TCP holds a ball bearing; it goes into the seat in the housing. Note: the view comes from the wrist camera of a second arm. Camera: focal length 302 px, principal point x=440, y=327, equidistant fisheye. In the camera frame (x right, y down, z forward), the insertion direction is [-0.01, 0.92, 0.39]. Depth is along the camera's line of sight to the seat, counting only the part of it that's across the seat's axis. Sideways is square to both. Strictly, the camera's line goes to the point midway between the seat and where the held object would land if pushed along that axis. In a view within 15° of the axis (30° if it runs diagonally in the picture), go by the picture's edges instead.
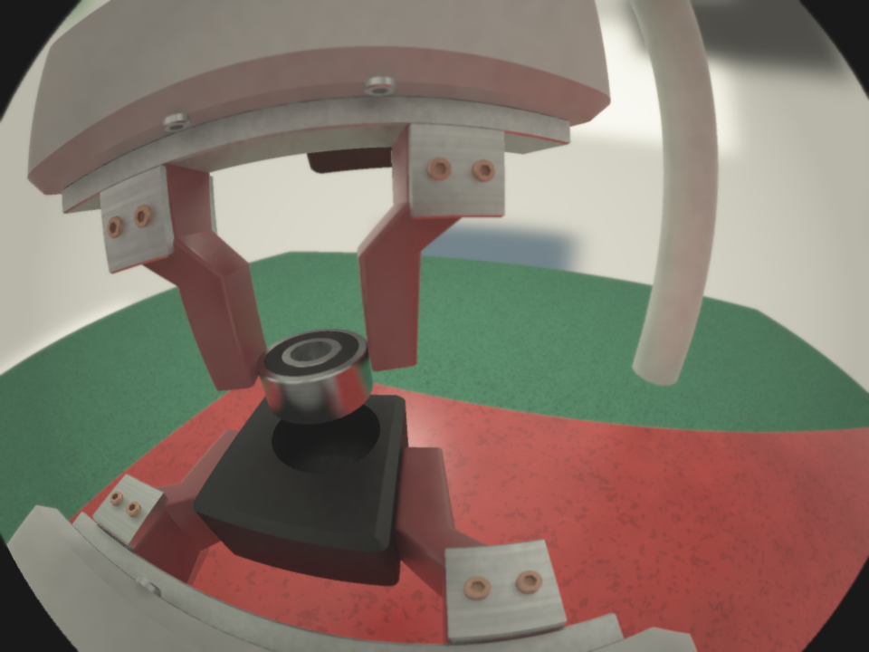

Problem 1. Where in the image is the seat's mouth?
x=324, y=430

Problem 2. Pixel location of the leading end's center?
x=320, y=389

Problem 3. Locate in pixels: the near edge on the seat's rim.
x=336, y=470

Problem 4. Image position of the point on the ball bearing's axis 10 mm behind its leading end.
x=311, y=351

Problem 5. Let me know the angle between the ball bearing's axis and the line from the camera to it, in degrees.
59°

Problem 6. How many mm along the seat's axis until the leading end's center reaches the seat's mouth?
8.1 mm

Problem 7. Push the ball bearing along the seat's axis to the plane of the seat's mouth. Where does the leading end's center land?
x=326, y=416

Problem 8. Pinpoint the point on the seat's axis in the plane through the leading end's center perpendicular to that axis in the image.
x=317, y=403

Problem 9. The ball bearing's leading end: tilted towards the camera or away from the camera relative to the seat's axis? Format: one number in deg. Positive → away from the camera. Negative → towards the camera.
-1

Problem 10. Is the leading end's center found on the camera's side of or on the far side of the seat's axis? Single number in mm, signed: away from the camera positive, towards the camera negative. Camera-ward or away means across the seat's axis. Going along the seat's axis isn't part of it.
5.4

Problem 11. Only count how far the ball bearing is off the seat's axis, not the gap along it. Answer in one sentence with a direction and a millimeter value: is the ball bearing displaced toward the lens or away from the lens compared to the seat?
It is displaced 5.4 mm away from the lens.
